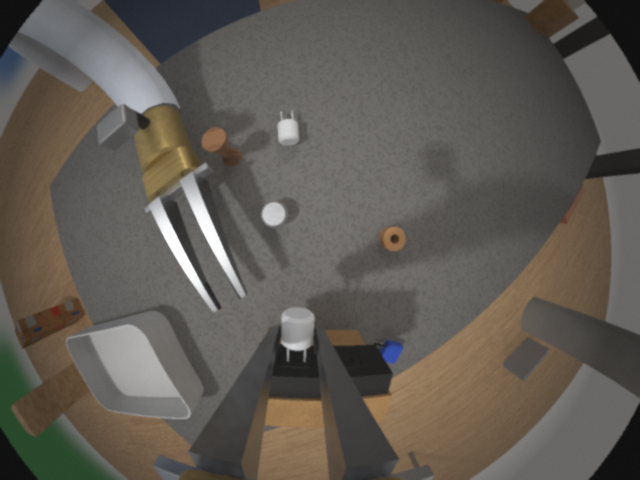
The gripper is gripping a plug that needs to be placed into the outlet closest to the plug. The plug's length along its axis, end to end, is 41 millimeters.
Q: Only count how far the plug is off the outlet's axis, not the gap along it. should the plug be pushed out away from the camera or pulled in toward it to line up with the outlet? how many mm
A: pushed out away from the camera, 5.8 mm

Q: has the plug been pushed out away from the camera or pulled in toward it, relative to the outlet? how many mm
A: pulled in toward the camera, 5.8 mm
